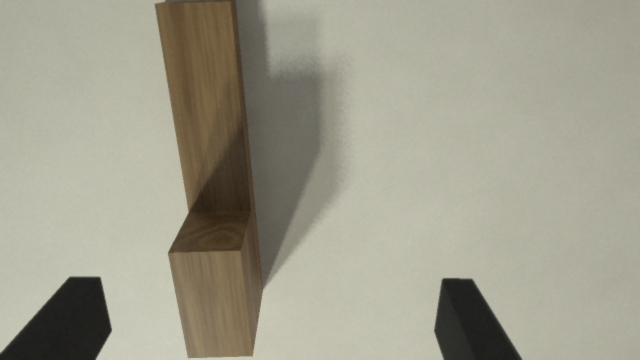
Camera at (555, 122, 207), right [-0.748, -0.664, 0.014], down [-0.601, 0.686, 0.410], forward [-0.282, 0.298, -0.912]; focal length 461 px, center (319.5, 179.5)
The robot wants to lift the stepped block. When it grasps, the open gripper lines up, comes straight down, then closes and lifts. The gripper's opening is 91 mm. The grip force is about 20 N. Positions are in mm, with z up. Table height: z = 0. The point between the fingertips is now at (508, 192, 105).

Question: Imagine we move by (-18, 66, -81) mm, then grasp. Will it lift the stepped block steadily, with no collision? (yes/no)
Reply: yes

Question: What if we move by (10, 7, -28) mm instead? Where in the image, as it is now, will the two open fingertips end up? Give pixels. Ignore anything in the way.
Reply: (102, 246) and (379, 248)

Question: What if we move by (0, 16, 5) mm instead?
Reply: (65, 353) and (397, 354)

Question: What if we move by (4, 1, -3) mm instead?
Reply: (97, 293) and (422, 295)

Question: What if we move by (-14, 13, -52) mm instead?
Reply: (172, 257) and (403, 258)

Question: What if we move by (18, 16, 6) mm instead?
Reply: (2, 319) and (351, 321)

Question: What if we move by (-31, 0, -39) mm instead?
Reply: (223, 278) and (467, 279)
